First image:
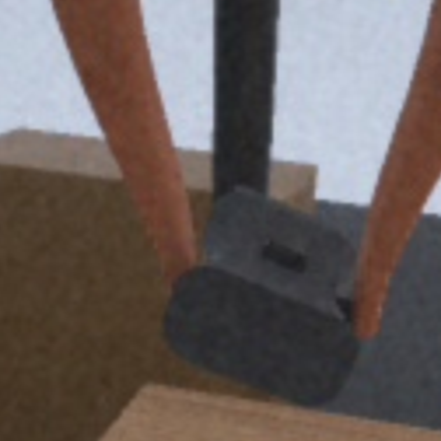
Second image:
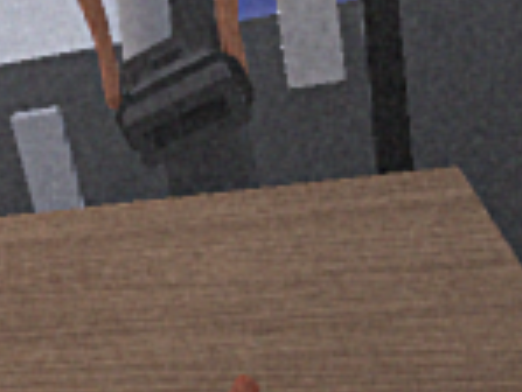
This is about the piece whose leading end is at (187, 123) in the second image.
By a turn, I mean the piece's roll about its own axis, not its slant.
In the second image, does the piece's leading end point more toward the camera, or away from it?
toward

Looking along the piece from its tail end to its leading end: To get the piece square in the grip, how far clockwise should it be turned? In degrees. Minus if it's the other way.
-19
